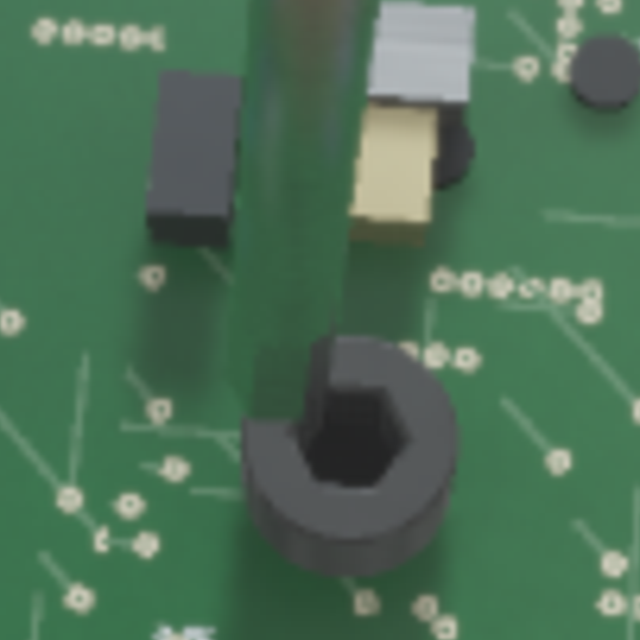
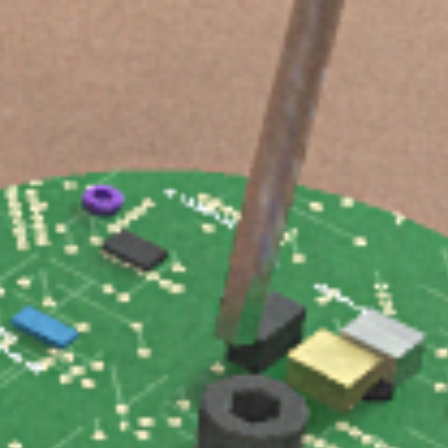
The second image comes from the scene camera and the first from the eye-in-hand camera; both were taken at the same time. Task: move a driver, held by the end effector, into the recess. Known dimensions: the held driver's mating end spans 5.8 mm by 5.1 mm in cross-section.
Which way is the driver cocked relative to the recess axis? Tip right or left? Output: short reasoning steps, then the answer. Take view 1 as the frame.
Tip at (277, 383)
30 mm back along its center line: (305, 97)
If it were straight, that would be at (272, 180)
The difference has a component of 31.7 px right
At about 21.47 px/mm, that's 31.7 / 21.47 = 1.5 mm
Its top leans asin(1.5 / 30) = 3° that way, so its tip points left
Final answer: left
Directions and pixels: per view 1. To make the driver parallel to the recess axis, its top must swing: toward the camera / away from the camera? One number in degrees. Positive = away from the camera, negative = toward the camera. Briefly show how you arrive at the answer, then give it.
Tip at (277, 383)
30 mm back along its center line: (305, 97)
If it were straight, that would be at (272, 180)
The difference has a component of 85.9 px away from the camera
At about 19.95 px/mm, that's 85.9 / 19.95 = 4.3 mm
Its top leans asin(4.3 / 30) = 8° that way, so its tip points toward the camera
Final answer: -8
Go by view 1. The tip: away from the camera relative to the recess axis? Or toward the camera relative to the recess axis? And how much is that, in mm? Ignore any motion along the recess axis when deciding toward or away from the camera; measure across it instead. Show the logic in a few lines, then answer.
View 1: tip at (277, 383), recess at (349, 437)
View 2: tip at (233, 335), recess at (254, 405)
Let g be the gap along the axis, d the offset away from view 1's camera, and s the offset to the right in view 1
s ≈ -4.2 mm
In view 1 it looks 2.8 mm out along the axis: 0.3 g + 0.95 d + 0.04 s = 2.8
In view 2 it looks 8.0 mm out along the axis: 0.8 g + 0.54 d - 0.28 s = 8.0
Solving: g = 8.2 mm, d = 0.5 mm
Final answer: 0.5 mm away
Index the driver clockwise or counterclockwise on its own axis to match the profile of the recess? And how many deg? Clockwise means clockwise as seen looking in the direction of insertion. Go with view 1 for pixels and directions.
3° clockwise
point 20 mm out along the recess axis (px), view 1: (355, 324)
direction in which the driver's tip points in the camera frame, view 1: [-0.04, 0.39, 0.92]
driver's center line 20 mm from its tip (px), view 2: (269, 194)
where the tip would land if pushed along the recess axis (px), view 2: (227, 389)
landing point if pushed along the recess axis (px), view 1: (278, 427)
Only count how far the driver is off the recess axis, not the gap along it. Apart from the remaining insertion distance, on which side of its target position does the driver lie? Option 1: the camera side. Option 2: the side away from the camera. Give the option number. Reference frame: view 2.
2
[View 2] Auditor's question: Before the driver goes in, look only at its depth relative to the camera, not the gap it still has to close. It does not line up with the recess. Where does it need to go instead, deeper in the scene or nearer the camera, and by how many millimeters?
Nearer the camera, 2.5 mm
